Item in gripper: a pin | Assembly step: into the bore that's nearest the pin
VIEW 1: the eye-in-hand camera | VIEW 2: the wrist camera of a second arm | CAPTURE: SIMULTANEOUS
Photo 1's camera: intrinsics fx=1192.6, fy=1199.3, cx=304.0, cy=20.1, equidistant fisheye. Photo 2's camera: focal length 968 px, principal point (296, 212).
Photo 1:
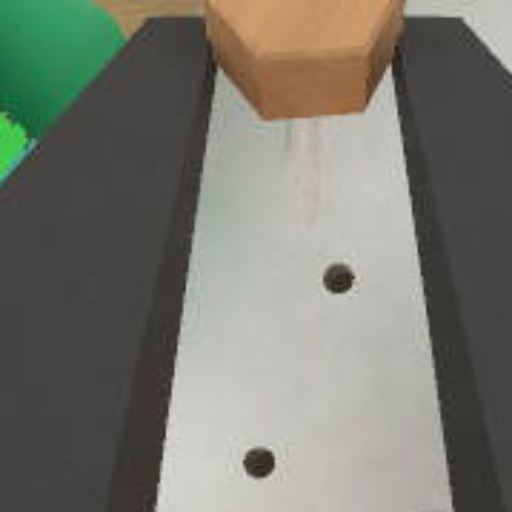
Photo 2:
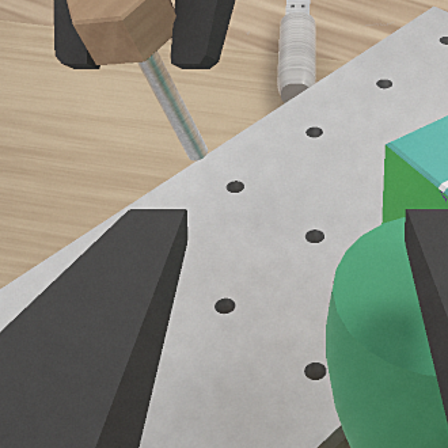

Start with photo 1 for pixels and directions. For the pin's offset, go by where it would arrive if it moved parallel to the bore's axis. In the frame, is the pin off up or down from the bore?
down
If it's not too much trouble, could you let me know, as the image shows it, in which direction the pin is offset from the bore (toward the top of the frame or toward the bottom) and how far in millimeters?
Toward the bottom of the frame, 2.5 mm
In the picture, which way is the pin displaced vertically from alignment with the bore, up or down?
Down
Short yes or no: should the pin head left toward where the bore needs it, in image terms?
Yes
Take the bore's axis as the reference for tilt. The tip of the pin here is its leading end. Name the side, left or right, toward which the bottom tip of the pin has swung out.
left
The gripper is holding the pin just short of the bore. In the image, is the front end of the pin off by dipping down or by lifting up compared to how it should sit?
down
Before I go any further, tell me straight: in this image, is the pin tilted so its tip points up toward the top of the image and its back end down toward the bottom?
No
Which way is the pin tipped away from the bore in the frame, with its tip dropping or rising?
dropping
